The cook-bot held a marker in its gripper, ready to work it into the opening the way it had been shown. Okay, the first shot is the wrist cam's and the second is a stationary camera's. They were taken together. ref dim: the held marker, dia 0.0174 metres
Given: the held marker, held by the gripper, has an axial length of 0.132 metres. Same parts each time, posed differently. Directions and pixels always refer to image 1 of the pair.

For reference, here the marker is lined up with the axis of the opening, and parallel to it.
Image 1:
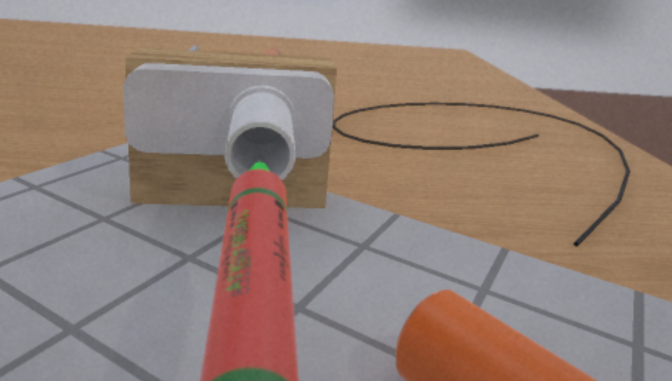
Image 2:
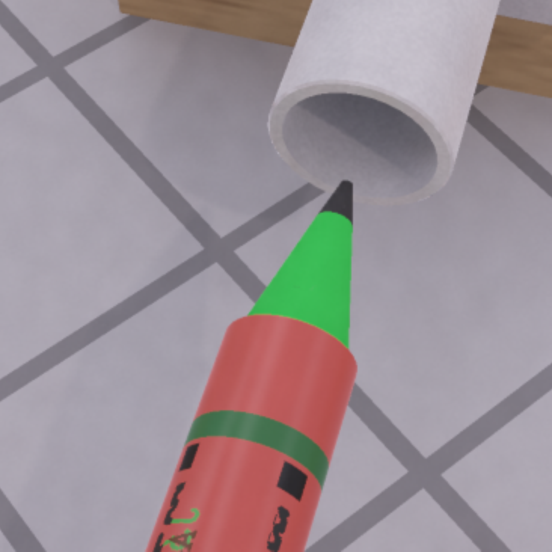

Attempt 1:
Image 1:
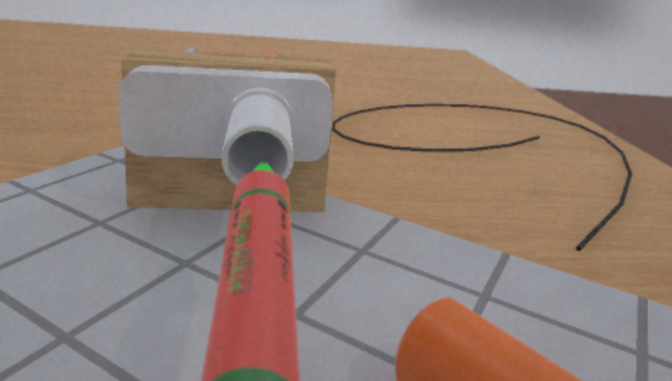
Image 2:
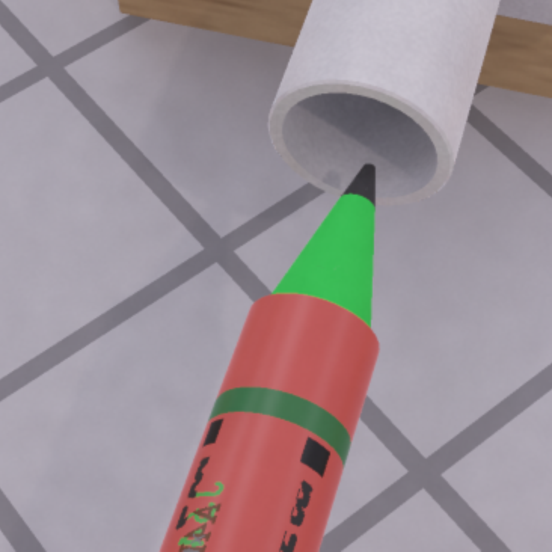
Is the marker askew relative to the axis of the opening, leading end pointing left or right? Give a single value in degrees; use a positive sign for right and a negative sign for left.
1
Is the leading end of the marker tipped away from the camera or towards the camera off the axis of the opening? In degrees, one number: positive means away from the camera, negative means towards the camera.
0
